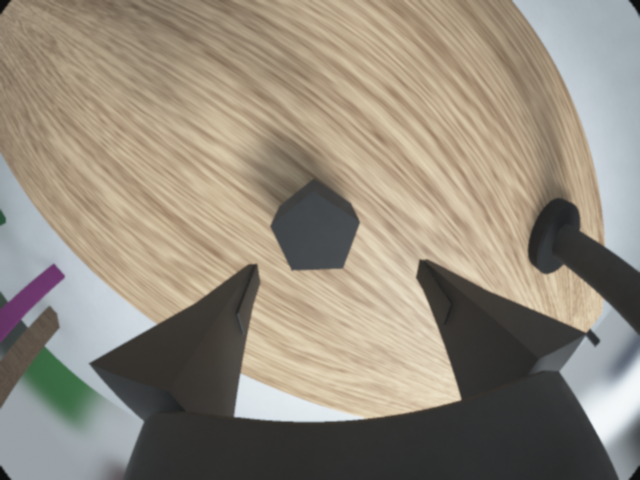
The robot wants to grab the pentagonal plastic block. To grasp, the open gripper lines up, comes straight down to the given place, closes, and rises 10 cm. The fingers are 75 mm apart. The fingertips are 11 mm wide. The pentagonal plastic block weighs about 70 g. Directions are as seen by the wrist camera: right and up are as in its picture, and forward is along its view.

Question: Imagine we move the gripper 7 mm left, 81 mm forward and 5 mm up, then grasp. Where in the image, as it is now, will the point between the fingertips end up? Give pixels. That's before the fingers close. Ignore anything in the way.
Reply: (323, 252)

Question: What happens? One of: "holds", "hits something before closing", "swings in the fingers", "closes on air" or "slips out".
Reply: holds

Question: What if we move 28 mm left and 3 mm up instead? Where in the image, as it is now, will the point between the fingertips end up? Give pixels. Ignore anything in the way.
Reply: (279, 264)

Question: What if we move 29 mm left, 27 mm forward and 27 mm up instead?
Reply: (284, 218)

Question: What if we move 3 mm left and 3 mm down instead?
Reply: (333, 279)

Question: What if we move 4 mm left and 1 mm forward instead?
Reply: (330, 271)
